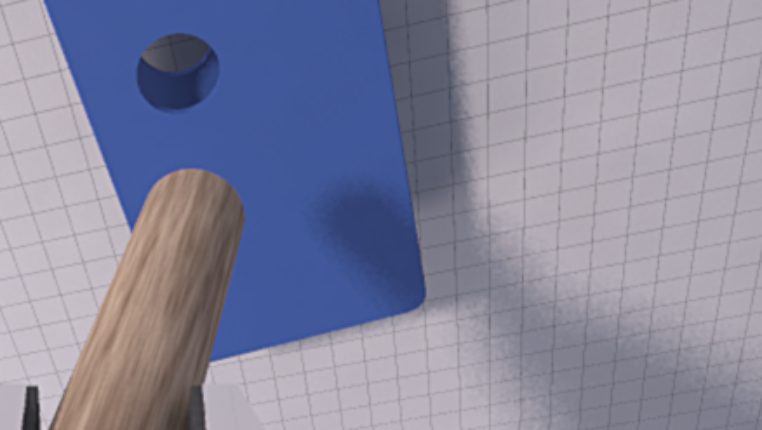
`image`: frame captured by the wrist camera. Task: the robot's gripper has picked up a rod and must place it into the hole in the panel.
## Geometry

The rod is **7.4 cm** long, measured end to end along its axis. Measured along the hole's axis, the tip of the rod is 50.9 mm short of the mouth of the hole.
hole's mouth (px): [178, 74]
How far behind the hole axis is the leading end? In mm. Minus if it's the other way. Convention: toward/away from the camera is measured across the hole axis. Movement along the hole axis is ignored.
2
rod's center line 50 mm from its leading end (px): [138, 380]
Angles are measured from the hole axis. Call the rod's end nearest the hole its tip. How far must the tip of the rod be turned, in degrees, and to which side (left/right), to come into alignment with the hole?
12 degrees, left
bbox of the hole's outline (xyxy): [136, 33, 220, 113]
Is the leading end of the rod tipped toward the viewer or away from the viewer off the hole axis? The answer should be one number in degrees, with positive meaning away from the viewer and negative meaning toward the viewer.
5
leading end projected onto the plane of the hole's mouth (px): [181, 84]
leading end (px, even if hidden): [196, 210]
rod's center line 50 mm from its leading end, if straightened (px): [218, 402]
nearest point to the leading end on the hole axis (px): [192, 200]
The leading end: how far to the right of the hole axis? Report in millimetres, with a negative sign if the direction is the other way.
1
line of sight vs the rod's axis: 28°
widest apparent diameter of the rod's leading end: 77 px
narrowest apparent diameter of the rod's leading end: 69 px
